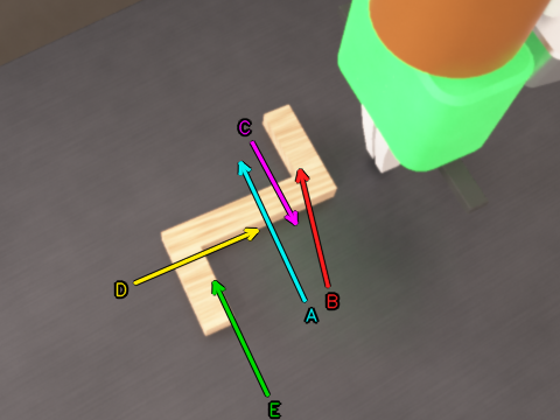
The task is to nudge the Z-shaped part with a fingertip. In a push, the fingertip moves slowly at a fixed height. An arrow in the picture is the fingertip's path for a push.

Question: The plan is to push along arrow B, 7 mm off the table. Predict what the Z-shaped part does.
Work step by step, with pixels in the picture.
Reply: The push goes from (327, 286) to (300, 171).
In the picture, it goes mostly up.
The center of mass is at (249, 213).
The push's line passes right of the center of mass.
Pushing up, right of the center of mass, turns it counterclockwise.
Answer: It slides, and turns counterclockwise by about 20° (seen from above).
